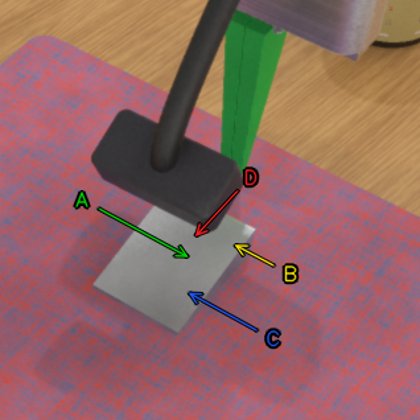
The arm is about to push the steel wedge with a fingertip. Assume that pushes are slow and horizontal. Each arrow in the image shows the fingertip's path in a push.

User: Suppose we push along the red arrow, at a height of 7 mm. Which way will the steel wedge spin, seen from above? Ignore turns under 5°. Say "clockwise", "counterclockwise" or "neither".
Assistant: neither
